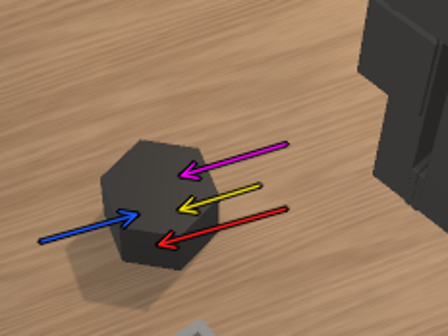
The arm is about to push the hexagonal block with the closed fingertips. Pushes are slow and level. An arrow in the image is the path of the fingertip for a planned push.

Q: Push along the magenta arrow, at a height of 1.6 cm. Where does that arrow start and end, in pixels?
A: From [286, 144] to [181, 175]

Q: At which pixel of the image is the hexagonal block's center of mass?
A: [160, 205]

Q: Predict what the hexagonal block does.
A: It slides, and turns counterclockwise by about 20° (seen from above).
